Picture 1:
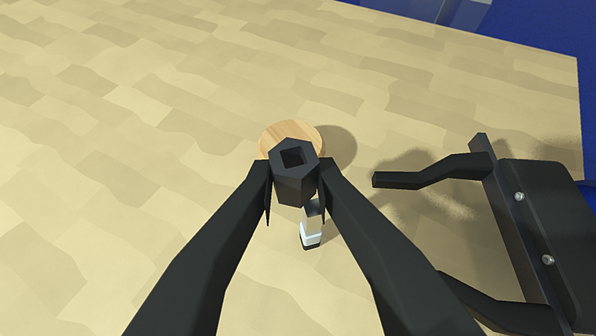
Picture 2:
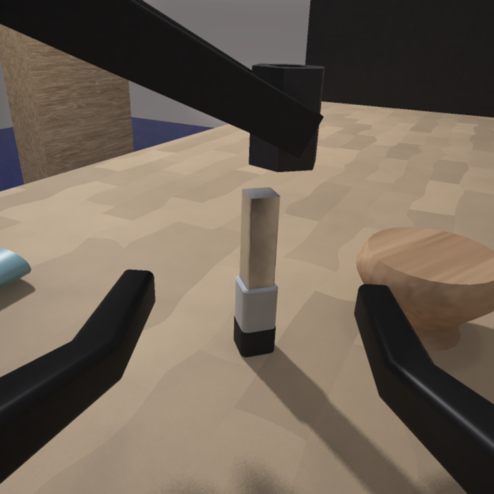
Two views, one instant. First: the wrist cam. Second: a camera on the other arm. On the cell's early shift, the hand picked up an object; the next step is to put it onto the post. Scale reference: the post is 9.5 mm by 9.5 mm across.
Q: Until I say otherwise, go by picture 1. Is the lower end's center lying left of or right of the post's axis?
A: Left
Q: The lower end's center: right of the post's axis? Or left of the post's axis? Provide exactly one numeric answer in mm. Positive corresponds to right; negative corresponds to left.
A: -10
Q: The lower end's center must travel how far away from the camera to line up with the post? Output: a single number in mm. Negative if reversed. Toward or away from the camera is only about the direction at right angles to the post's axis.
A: -7
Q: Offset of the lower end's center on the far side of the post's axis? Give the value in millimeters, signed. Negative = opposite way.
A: 7
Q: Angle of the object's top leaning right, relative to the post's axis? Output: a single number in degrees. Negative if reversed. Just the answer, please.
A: 0
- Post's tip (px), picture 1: (313, 207)
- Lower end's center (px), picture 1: (294, 189)
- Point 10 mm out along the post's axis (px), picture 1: (314, 199)
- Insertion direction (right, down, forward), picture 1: [0.02, 0.54, 0.84]
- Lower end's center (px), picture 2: (282, 163)
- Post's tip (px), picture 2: (260, 192)
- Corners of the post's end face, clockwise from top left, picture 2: (241, 188), (270, 187), (281, 196), (250, 198)
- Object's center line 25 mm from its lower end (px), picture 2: (288, 79)
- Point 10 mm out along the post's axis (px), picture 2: (262, 160)
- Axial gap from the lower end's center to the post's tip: 7 mm
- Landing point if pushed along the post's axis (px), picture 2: (281, 183)
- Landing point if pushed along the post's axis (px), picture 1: (294, 195)
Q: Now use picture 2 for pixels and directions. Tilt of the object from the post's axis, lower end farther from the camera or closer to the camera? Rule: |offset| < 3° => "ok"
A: ok
